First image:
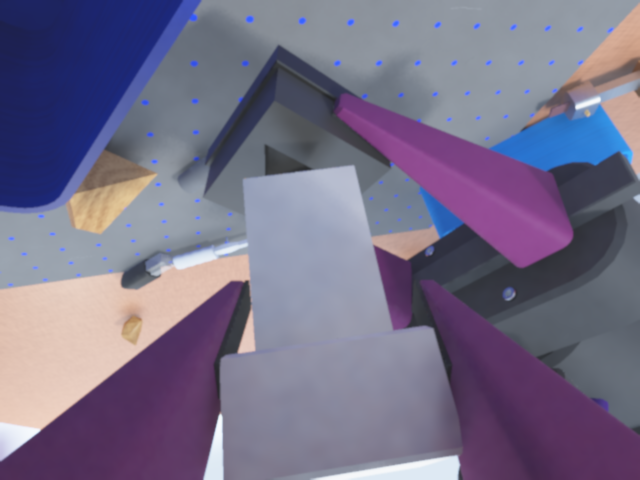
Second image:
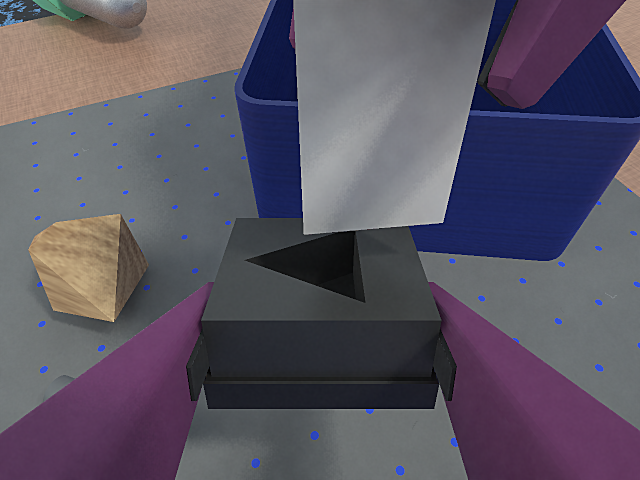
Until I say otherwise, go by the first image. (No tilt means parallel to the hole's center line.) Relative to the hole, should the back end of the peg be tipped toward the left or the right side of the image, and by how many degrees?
Toward the left side, 9 degrees
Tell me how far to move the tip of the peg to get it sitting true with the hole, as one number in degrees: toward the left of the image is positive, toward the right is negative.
-9°
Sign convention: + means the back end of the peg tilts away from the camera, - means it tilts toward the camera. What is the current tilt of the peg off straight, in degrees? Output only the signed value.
+6
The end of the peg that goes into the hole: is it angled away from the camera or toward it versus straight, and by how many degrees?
Toward the camera, 6°
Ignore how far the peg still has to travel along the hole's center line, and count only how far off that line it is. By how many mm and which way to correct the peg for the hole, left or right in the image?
2 mm left
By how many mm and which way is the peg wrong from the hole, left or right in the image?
2 mm right
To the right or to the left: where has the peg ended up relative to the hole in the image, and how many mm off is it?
To the right, 2 mm
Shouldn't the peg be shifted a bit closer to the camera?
No
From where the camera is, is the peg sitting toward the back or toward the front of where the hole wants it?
front
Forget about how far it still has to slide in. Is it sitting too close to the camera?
Yes
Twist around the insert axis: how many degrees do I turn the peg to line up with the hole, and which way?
37°, clockwise
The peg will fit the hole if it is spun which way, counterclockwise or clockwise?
clockwise
